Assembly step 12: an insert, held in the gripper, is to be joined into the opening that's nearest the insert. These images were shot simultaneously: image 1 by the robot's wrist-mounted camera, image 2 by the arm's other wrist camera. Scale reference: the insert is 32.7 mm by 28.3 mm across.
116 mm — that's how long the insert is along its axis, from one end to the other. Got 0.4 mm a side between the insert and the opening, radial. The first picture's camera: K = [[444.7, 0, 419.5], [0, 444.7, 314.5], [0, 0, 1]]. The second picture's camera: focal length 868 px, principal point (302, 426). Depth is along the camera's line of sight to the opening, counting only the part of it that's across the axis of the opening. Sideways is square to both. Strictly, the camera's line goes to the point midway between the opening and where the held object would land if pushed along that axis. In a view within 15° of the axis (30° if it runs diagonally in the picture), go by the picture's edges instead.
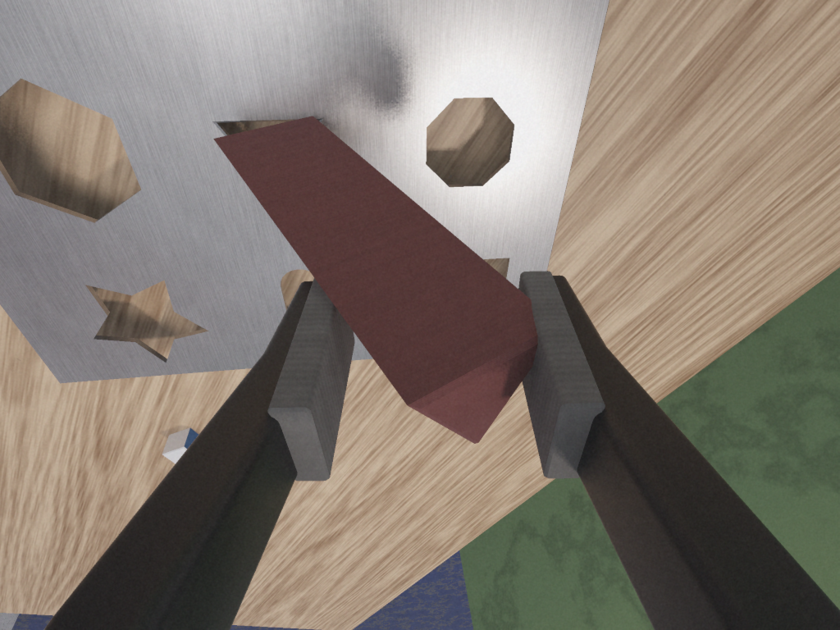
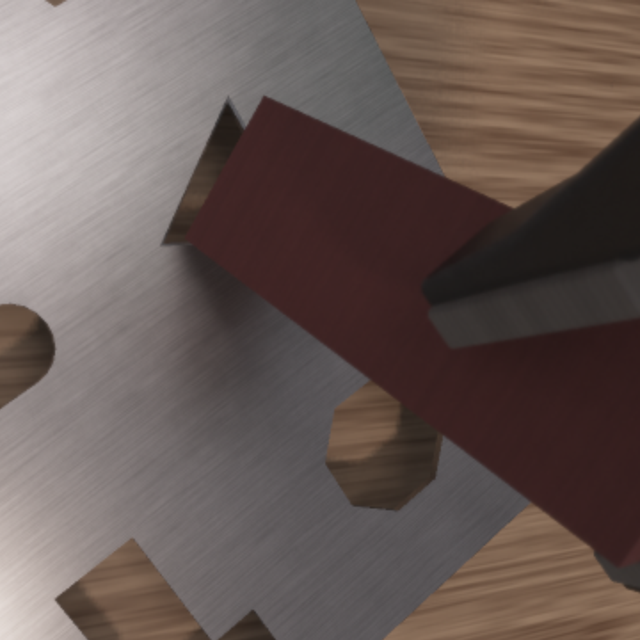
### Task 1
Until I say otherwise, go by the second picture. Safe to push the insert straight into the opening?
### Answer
No. Tilt the insert's back end 26.4 degrees up in the image, pivoting on its tip. Twist it 2.4 degrees clockwise, as seen from its back end. Move the insert 2 mm towards the camera. Then push it straight in.
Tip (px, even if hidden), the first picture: (271, 153)
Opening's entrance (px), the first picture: (274, 151)
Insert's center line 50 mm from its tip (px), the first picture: (334, 225)
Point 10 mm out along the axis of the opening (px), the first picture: (270, 161)
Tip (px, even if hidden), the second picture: (253, 186)
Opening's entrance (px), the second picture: (235, 194)
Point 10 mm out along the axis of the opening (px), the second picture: (252, 188)
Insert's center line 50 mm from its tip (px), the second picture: (399, 274)
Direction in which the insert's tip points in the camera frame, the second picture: [-0.55, -0.49, 0.68]
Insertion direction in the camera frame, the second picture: [-0.43, -0.11, 0.90]
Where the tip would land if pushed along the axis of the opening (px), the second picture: (241, 191)
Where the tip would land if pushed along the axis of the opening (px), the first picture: (273, 146)

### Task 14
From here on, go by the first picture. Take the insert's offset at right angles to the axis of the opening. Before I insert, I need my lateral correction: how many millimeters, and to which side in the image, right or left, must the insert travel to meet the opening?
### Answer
1 mm, right

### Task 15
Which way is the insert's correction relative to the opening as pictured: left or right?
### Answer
Right
